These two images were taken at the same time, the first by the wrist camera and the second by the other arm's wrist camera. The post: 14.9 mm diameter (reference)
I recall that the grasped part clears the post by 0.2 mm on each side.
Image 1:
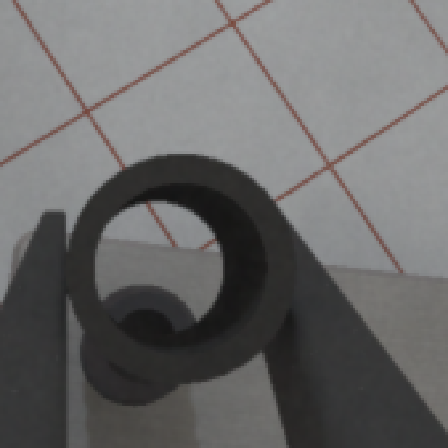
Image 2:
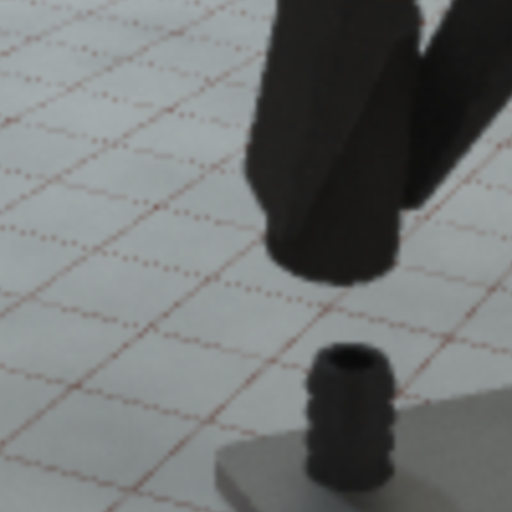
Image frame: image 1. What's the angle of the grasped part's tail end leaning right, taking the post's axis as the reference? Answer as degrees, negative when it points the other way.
-2
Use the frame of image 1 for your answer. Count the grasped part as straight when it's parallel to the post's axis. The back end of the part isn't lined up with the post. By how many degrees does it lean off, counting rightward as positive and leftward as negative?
-2°
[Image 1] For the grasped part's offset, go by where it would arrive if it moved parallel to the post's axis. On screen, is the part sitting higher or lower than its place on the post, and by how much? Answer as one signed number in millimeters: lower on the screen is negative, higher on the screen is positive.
+6.3 mm
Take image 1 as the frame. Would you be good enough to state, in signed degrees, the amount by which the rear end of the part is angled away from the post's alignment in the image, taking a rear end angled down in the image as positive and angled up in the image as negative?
+9°
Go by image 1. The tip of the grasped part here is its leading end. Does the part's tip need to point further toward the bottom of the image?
Yes
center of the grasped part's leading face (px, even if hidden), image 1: [156, 269]
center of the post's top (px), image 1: [145, 337]
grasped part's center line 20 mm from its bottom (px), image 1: [167, 268]
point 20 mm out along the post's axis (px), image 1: [161, 319]
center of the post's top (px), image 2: [352, 359]
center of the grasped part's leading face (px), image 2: [331, 249]
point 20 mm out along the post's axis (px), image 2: [355, 241]
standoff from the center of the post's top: 16.2 mm
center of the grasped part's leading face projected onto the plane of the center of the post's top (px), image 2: [329, 343]
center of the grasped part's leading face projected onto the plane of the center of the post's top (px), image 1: [144, 288]
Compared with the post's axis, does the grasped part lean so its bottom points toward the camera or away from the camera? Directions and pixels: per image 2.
away
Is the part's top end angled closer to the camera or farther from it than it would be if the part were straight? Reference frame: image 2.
It's angled closer to the camera.
